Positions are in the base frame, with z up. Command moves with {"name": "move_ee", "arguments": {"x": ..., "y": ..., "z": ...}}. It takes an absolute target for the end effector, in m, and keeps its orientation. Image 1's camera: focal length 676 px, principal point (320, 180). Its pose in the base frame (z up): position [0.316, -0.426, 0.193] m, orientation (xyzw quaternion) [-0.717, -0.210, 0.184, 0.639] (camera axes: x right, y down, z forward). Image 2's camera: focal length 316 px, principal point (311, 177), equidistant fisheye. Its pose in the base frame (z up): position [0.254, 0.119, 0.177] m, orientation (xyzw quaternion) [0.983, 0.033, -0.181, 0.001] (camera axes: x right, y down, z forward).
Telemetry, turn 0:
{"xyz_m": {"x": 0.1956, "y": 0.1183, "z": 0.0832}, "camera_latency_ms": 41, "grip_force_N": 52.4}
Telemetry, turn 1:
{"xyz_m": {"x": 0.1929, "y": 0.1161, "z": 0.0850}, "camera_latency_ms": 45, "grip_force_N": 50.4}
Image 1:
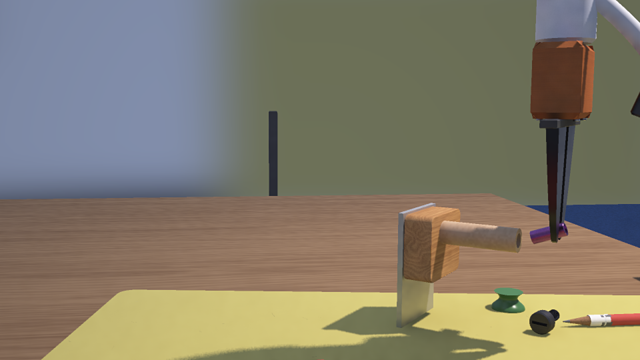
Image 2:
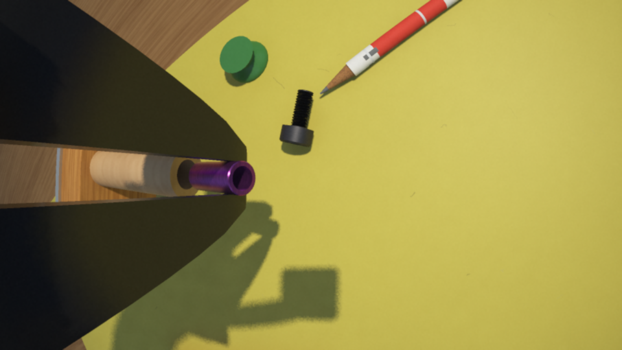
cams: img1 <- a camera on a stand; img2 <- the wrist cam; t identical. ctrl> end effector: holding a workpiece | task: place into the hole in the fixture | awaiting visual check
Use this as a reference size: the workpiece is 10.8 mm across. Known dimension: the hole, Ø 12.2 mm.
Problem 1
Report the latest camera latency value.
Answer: 45 ms
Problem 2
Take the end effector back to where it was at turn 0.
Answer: {"name": "move_ee", "arguments": {"x": 0.1956, "y": 0.1183, "z": 0.0832}}
